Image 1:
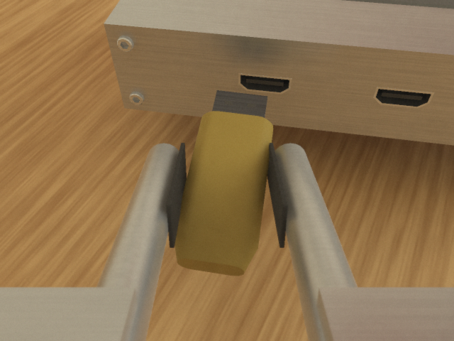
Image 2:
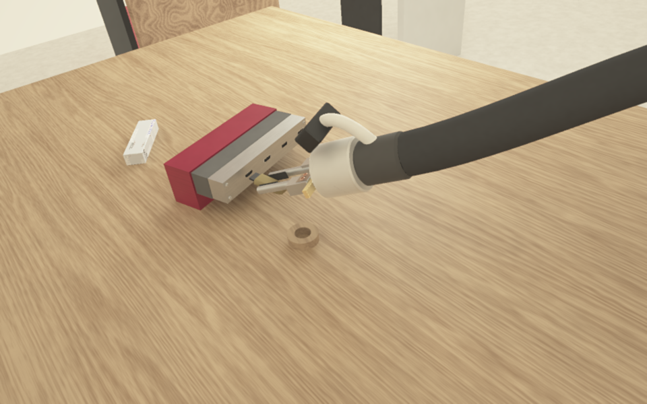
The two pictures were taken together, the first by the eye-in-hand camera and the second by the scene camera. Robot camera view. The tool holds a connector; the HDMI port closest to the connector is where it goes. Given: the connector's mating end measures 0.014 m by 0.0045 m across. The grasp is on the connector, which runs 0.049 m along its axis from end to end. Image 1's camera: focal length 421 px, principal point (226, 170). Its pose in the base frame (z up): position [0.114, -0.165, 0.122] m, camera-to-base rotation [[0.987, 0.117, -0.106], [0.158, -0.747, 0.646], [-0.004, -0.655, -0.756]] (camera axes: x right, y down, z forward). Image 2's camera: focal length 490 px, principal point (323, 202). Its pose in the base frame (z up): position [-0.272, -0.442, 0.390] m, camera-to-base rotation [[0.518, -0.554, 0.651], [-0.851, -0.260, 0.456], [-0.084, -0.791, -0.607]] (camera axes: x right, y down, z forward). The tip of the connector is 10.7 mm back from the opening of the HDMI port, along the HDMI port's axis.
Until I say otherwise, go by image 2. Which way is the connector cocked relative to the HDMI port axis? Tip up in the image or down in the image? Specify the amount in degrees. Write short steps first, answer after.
Tip at (252, 176)
30 mm back along its center line: (271, 184)
If it were straight, that would be at (271, 182)
The difference has a component of 2.4 px down in the image
At about 0.8 px/mm, that's 2.4 / 0.8 = 3.0 mm
Its back end leans asin(3.0 / 30) = 6° that way, so its tip points up in the image
Answer: Up, 6 deg
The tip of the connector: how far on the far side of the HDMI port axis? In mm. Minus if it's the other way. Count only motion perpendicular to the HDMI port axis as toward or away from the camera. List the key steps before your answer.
Image 2: tip at (252, 176), HDMI port at (248, 173)
Image 1: tip at (242, 98), HDMI port at (264, 84)
Let g be the gap along the axis, d the offset away from image 2's camera, and s the offset downward in image 2
s ≈ 1.6 mm
In image 2 it looks 5.2 mm out along the axis: 0.8 g + 0.6 d = 5.2
In image 1 it looks -5.4 mm across the axis (right is positive): 0.79 d - 0.62 s = -5.4
Solving: g = 10.7 mm, d = -5.6 mm
Answer: -5.6
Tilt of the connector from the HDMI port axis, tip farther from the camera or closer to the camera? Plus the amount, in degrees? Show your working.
If it were straight, the connector would be seen about 54° from end-on
It's seen about 60° from end-on
Its back end leans 60 - 54 = 6° farther from the camera, so its tip points closer to the camera
Answer: Closer, 6 deg
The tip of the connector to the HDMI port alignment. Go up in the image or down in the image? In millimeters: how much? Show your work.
Tip at (252, 176), HDMI port at (248, 173)
Gap along the axis ≈ 10.7 mm
Pushed straight in, it lands at (245, 174)
Its miss has a component of 1.2 px down in the image
Scale that way ≈ 0.78 px/mm
Offset = 1.2 / 0.78 = 1.5 mm
Answer: Up, 1.5 mm
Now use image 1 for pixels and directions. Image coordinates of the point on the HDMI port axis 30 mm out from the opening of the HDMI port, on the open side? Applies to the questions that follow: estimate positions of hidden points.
(251, 157)
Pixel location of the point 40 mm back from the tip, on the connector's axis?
(217, 228)
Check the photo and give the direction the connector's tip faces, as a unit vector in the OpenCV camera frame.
[0.16, -0.83, 0.53]
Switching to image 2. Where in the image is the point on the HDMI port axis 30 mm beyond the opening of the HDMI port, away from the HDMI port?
(267, 179)
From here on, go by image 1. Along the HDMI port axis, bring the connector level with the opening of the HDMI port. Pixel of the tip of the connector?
(247, 75)
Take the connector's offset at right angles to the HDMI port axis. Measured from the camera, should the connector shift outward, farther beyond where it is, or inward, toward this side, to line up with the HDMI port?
Outward
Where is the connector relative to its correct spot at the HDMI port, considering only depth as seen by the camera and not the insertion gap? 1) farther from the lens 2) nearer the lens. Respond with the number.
2
